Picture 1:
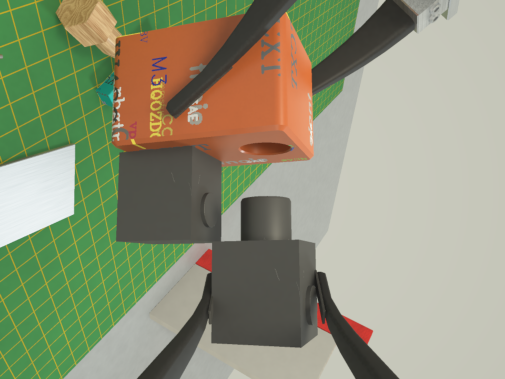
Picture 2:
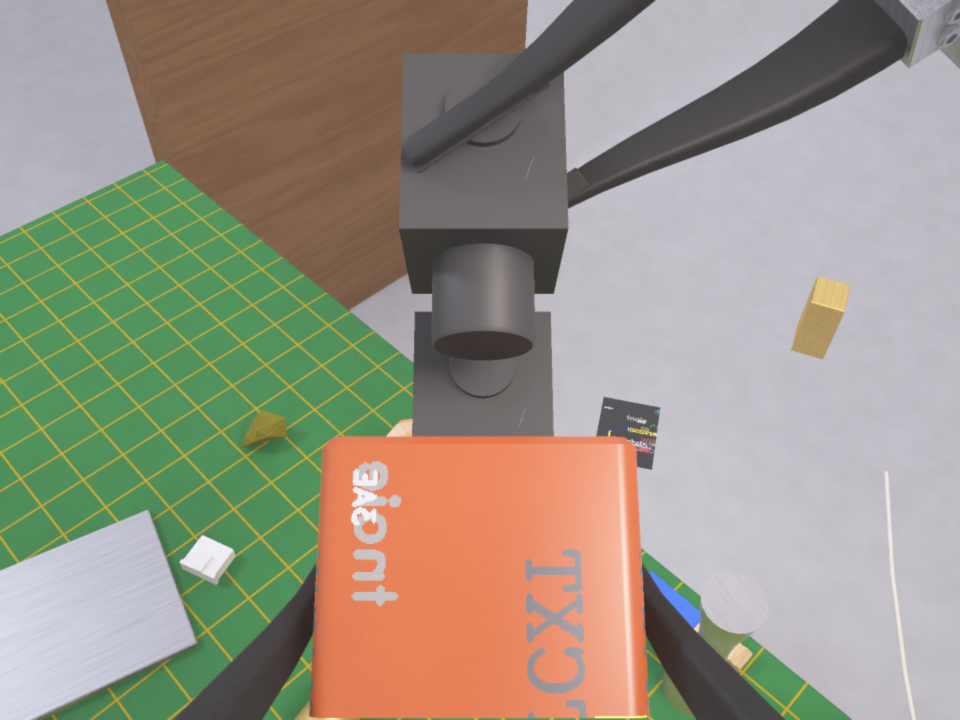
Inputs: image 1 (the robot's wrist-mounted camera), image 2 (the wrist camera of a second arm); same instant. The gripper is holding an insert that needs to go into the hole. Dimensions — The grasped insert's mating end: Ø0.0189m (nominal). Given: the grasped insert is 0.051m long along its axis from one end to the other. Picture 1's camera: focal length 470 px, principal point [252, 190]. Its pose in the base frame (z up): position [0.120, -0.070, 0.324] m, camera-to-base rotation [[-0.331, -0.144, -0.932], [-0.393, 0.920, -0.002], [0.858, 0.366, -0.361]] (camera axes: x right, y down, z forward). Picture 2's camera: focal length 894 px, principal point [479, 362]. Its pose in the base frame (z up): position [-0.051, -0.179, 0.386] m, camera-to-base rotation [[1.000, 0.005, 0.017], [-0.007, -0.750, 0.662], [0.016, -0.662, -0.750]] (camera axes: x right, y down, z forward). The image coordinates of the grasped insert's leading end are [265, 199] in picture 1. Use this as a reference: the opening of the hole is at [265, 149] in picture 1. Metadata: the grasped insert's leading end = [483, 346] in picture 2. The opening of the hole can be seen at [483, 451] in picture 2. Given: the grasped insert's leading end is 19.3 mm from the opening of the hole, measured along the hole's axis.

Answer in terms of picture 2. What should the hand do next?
It's lined up and straight, so push it straight in.
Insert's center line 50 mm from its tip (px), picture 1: [267, 337]
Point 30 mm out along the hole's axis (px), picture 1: [266, 227]
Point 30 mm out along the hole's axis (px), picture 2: [483, 291]
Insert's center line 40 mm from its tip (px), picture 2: [483, 149]
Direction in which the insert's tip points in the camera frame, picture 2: [0.00, 0.96, -0.28]
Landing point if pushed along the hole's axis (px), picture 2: [483, 451]
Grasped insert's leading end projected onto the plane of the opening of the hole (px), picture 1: [265, 149]

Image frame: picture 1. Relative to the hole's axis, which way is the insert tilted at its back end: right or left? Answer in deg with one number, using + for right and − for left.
0.0

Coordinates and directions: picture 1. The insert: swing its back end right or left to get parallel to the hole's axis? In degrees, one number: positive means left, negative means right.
0.0
